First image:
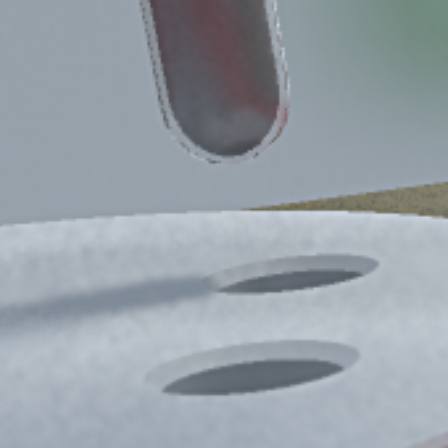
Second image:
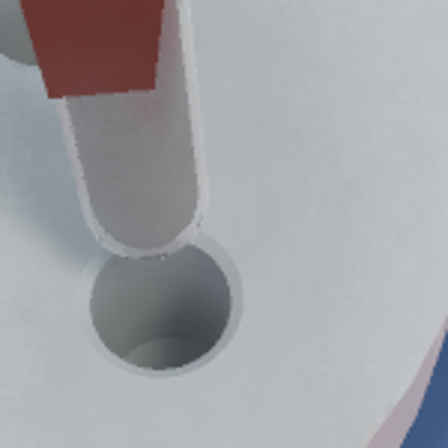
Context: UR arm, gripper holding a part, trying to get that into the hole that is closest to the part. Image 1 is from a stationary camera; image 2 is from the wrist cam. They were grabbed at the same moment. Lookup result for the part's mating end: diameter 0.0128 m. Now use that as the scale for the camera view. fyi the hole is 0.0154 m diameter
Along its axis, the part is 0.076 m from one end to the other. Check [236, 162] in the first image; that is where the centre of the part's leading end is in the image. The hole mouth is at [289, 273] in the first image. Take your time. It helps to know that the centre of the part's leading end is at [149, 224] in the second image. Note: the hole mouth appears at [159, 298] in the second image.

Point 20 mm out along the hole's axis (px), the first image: [264, 68]
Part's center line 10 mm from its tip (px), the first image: [217, 59]
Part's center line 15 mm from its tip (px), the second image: [137, 155]
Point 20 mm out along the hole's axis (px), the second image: [151, 225]
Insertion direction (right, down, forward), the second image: [0.09, 0.34, 0.93]
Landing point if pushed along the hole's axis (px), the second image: [153, 264]
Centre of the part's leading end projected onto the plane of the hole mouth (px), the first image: [251, 275]
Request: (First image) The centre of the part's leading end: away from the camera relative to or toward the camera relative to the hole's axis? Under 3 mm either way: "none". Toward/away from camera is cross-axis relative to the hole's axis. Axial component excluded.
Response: none
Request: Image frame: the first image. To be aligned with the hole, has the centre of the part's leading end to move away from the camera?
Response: No
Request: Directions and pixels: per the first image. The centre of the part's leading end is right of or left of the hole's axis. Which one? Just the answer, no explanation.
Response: Left
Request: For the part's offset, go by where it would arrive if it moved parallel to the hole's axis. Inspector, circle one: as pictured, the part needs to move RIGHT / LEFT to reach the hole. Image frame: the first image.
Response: Right
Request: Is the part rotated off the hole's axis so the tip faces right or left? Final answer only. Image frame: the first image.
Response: Right
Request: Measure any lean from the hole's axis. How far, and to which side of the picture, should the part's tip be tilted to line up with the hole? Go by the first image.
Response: 3° to the left
